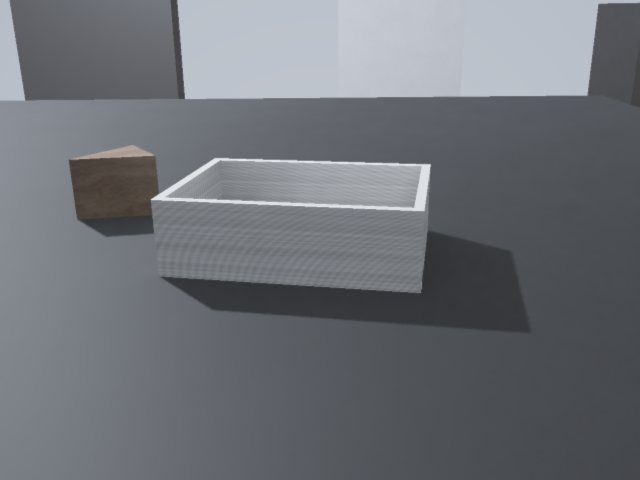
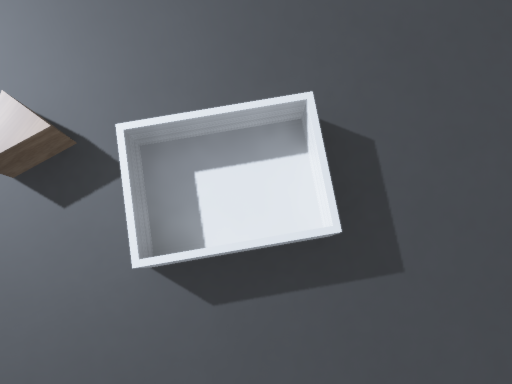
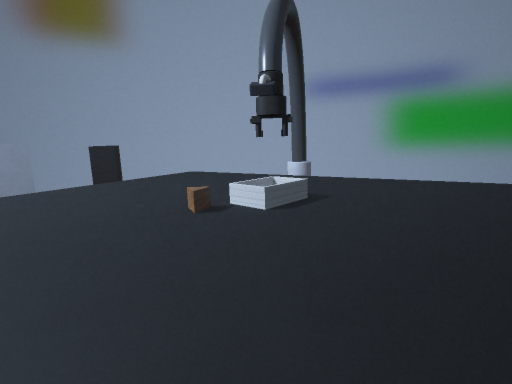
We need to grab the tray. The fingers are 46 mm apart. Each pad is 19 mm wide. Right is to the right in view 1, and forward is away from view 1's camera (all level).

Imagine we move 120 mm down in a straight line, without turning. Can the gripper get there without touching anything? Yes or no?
No
